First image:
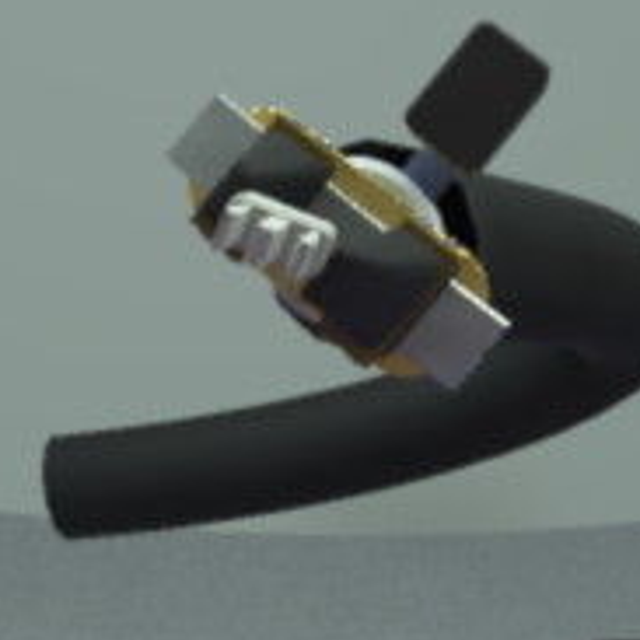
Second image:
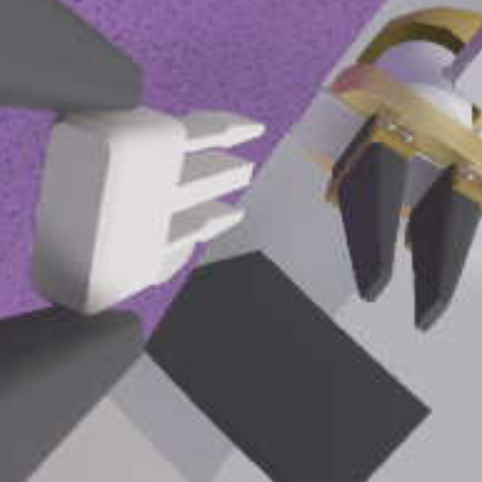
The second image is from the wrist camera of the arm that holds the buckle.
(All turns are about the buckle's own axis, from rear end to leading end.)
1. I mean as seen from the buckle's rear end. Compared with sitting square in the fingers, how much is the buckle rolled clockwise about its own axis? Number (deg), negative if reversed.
17
